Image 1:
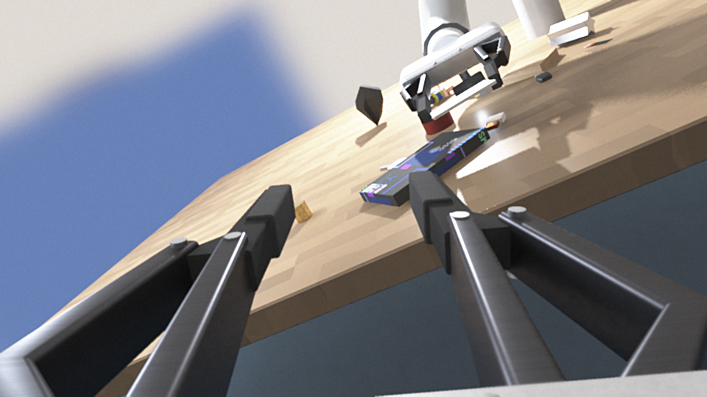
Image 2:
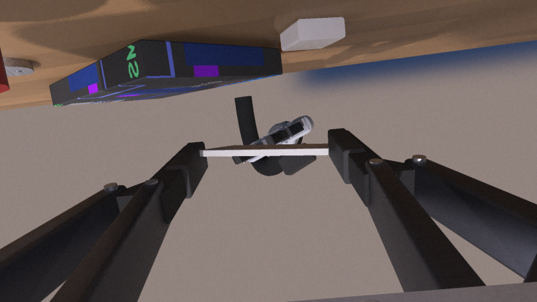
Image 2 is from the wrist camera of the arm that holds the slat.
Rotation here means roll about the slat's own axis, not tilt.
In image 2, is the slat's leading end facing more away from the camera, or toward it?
Away
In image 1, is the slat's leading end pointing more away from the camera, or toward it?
Toward
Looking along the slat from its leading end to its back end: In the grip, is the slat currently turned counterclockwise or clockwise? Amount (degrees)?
Counterclockwise, 4°
